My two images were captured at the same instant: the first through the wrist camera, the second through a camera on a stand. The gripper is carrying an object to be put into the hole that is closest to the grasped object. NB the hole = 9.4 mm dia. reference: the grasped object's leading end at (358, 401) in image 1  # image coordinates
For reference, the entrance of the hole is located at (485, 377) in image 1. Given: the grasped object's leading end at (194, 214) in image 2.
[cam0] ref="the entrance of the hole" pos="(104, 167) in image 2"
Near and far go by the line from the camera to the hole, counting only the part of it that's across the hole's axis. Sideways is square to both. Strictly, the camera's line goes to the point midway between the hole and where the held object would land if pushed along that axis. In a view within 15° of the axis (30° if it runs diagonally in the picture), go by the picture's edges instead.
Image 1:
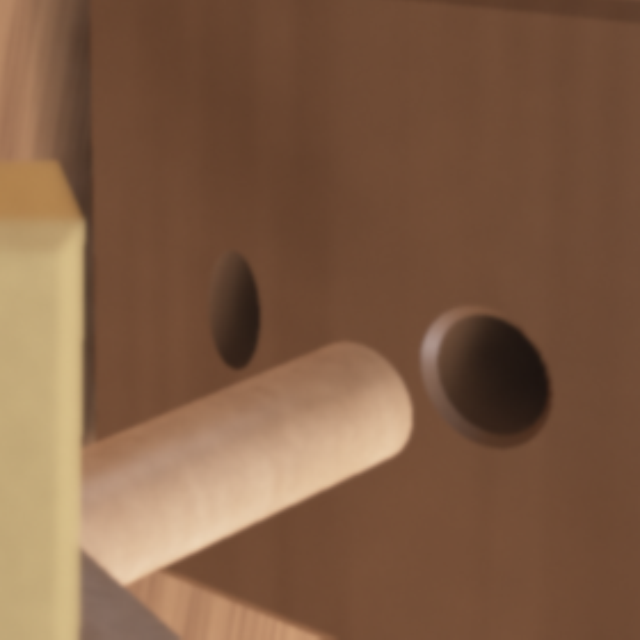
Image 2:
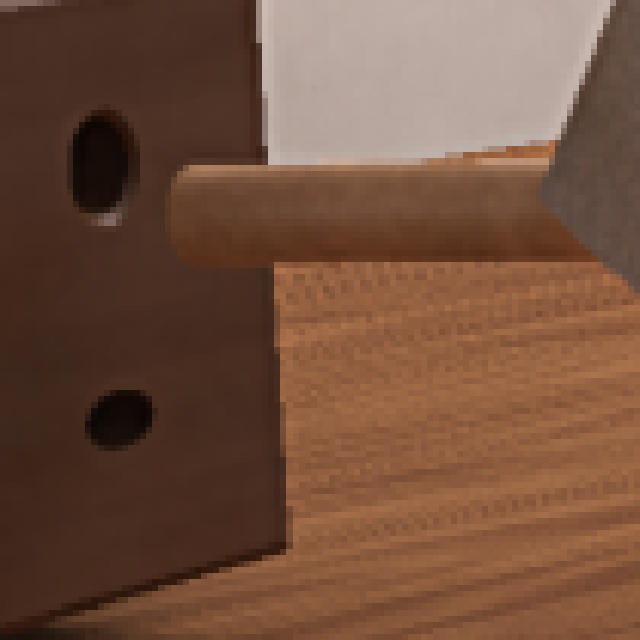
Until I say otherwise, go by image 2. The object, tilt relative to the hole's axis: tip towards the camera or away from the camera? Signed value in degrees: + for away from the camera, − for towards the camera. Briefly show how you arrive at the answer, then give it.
Tip at (194, 214)
30 mm back along its center line: (475, 211)
If it were straight, that would be at (468, 218)
The difference has a component of 7.3 px away from the camera
At about 6.17 px/mm, that's 7.3 / 6.17 = 1.2 mm
Its back end leans asin(1.2 / 30) = 2° that way, so its tip points towards the camera
Answer: -2
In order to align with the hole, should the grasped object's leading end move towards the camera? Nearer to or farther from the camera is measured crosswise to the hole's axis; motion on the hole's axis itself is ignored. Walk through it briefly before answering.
Image 2: tip at (194, 214), hole at (104, 167)
Image 1: tip at (358, 401), hole at (485, 377)
Let g be the gap along the axis, d the offset away from image 2's camera, and s the offset downward in image 2
s ≈ 4.3 mm
In image 2 it looks 8.3 mm out along the axis: 0.8 g + 0.6 d = 8.3
In image 1 it looks -1.7 mm across the axis (down is positive): 0.78 d - 0.63 s = -1.7
Solving: g = 9.4 mm, d = 1.3 mm
Answer: Yes
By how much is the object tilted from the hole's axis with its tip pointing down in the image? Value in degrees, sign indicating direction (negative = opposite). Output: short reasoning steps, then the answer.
Tip at (194, 214)
30 mm back along its center line: (475, 211)
If it were straight, that would be at (468, 218)
The difference has a component of 7.0 px up in the image
At about 11.28 px/mm, that's 7.0 / 11.28 = 0.6 mm
Its back end leans asin(0.6 / 30) = 1° that way, so its tip points down in the image
Answer: +1
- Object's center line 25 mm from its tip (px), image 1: (135, 501)
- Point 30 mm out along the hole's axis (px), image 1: (224, 476)
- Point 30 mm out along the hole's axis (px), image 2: (373, 168)
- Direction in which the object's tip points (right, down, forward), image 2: [-0.80, -0.01, 0.60]
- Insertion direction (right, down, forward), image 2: [-0.78, -0.03, 0.63]
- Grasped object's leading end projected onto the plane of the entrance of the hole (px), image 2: (112, 213)
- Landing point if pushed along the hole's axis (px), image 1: (432, 373)
